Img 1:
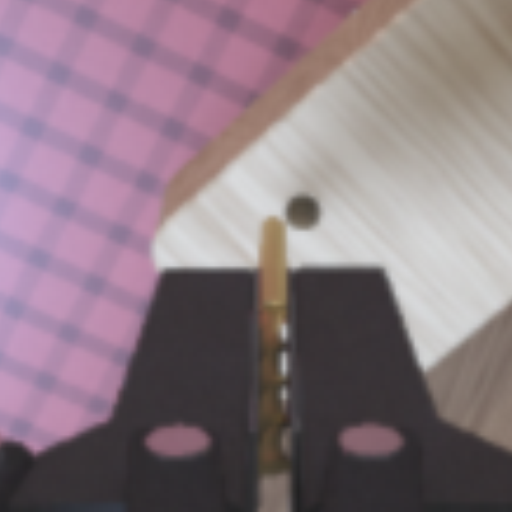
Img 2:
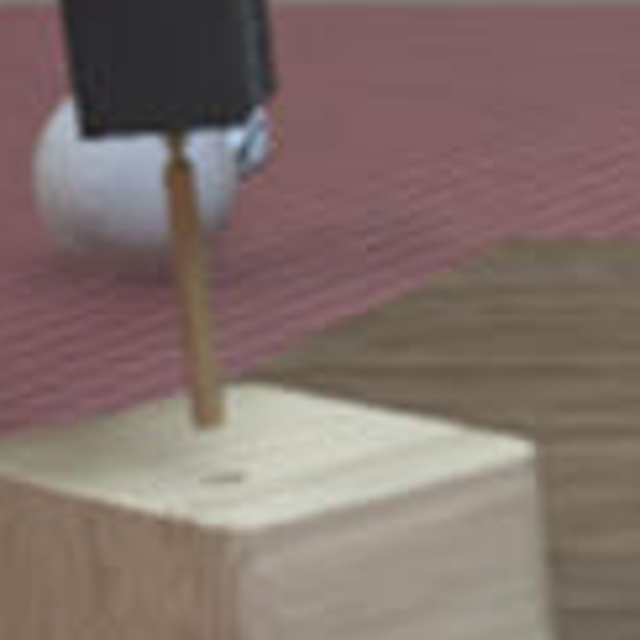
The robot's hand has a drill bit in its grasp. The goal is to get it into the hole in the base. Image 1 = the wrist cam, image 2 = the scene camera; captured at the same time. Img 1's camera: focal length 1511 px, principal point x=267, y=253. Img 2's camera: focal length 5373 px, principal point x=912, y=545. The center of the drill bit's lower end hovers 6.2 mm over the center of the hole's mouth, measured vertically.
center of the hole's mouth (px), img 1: x=303, y=212
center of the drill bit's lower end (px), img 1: x=273, y=228
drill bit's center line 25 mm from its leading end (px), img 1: x=273, y=306
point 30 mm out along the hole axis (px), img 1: x=308, y=303
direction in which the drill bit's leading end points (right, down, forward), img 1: [0.00, -0.35, 0.94]
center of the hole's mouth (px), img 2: x=225, y=478
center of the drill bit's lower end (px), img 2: x=210, y=427
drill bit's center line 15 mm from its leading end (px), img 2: x=192, y=281
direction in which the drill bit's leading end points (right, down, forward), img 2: [0.09, 0.97, 0.25]
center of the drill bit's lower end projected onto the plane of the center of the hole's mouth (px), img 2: x=217, y=487
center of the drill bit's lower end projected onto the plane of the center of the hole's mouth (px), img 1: x=273, y=211

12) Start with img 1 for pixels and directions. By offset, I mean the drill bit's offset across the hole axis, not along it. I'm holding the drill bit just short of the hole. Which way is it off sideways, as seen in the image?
Left.

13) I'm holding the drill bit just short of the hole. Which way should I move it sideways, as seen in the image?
Right.

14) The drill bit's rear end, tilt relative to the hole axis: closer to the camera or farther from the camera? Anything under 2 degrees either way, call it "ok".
ok

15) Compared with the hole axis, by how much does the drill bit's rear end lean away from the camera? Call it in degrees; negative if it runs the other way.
0
